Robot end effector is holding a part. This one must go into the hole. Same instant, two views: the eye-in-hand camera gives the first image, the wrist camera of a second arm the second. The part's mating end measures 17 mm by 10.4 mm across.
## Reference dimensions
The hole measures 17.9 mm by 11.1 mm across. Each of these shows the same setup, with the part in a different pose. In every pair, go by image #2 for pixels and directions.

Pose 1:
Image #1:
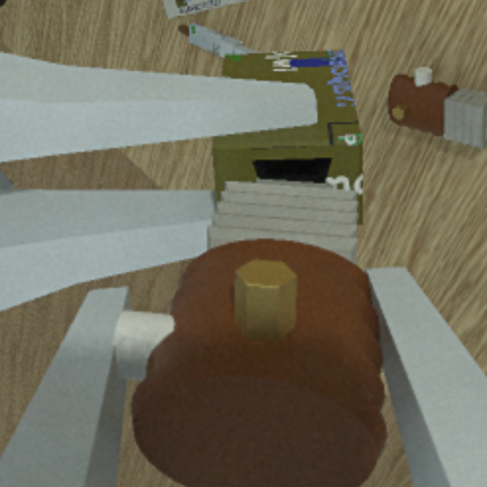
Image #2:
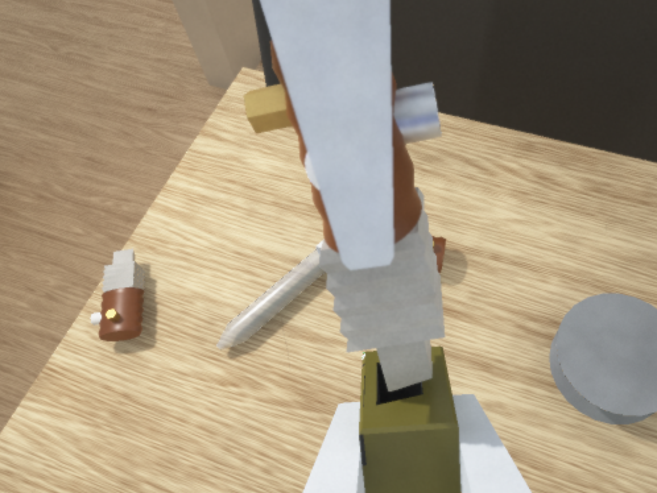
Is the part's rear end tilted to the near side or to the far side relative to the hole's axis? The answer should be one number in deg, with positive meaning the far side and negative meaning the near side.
-5
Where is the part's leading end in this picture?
[411, 366]
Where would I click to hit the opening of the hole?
[399, 381]
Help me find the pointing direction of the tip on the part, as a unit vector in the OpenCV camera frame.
[0.21, 0.87, 0.44]
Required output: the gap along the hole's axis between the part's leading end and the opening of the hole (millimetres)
3.8 mm

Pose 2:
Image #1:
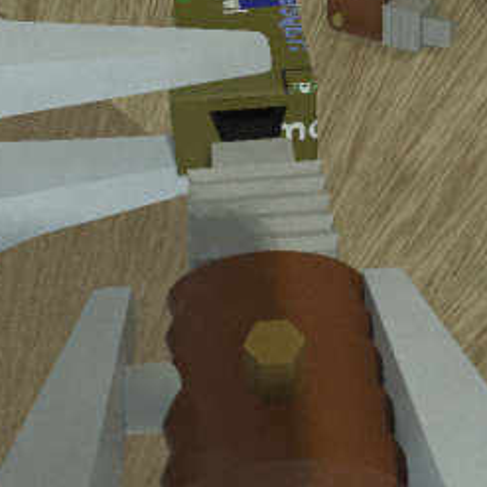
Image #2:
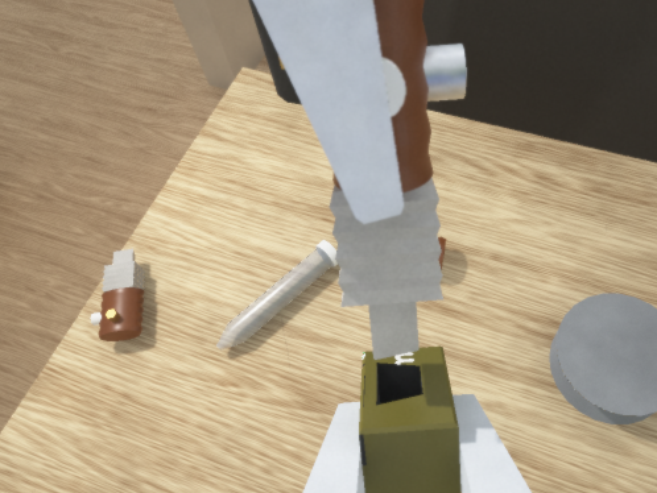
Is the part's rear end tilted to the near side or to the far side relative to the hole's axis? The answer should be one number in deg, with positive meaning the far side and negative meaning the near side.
0
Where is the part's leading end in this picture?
[395, 339]
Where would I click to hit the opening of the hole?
[399, 381]
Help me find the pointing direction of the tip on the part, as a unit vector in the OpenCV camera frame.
[0.07, 0.93, 0.36]
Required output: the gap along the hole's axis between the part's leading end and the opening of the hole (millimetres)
11.6 mm
